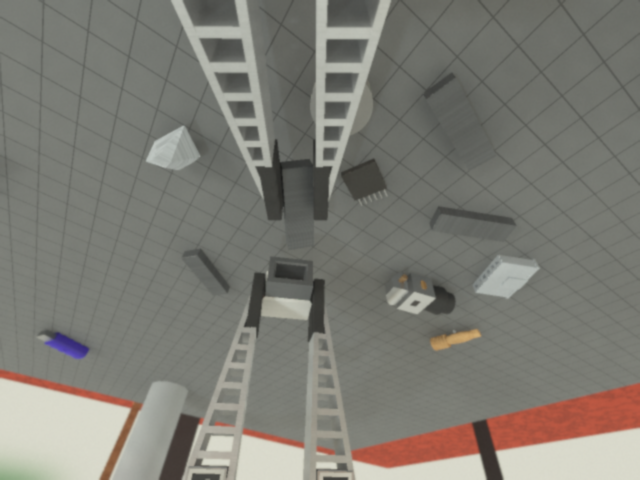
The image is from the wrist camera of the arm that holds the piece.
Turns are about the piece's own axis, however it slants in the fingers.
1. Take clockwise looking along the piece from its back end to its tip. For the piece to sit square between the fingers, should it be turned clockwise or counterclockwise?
Clockwise
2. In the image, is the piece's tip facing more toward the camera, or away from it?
Away
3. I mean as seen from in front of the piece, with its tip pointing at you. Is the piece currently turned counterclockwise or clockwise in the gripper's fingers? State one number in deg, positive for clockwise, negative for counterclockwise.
14
